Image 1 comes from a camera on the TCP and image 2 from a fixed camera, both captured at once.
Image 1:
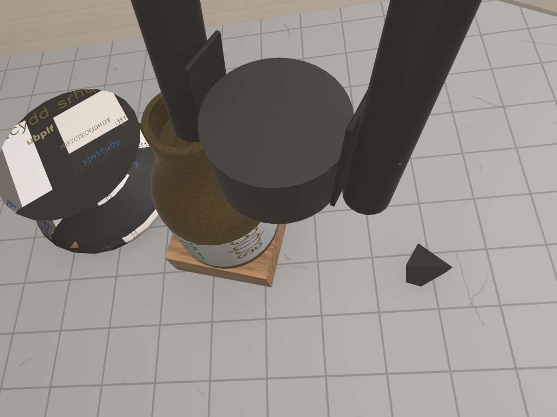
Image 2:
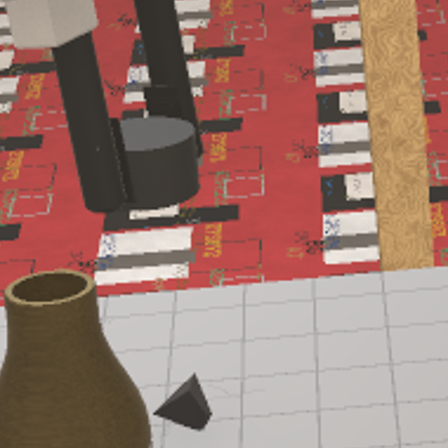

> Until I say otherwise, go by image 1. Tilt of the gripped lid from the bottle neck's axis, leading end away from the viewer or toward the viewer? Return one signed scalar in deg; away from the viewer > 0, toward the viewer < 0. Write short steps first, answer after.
If it were straight, the gripped lid would be seen about 29° from end-on
It's seen about 30° from end-on
Its tail end leans 30 - 29 = 1° away from the viewer, so its leading end points toward the viewer
Answer: -1
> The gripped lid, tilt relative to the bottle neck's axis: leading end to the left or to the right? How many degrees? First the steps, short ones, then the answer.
Leading end at (279, 164)
10 mm back along its center line: (277, 141)
If it were straight, that would be at (277, 141)
The difference has a component of 0.2 px to the right
At about 4.6 px/mm, that's 0.2 / 4.6 = 0.0 mm
Its tail end leans asin(0.0 / 10) = 0° that way
Answer: 0 degrees
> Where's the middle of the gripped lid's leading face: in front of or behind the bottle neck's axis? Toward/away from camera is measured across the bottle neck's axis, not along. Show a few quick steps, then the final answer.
Image 1: leading end at (279, 164), bottle neck at (182, 117)
Image 2: leading end at (147, 192), bottle neck at (49, 287)
Let g be the gap along the axis, d the offset away from image 1's camera, and s the offset to the right in image 1
s ≈ 20.9 mm
In image 1 it looks -18.2 mm out along the axis: 0.62 g + 0.77 d - 0.1 s = -18.2
In image 2 it looks 23.9 mm out along the axis: 0.93 g - 0.04 d + 0.37 s = 23.9
Solving: g = 15.9 mm, d = -33.8 mm
Answer: in front
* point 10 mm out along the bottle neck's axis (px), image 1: (173, 95)
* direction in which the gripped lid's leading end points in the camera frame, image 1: [0.05, 0.40, 0.92]
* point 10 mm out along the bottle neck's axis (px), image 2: (46, 254)
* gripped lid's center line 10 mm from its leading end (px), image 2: (143, 160)
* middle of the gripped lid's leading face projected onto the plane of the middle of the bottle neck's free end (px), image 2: (151, 242)
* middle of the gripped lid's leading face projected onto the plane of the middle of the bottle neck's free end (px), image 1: (282, 192)
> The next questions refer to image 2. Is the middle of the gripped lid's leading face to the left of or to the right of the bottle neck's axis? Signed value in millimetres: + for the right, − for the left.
30.1
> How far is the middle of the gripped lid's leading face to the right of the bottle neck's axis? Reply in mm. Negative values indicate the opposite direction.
30.1
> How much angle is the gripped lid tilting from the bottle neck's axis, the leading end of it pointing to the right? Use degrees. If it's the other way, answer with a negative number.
0
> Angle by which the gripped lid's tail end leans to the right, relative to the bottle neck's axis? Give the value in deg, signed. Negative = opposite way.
0
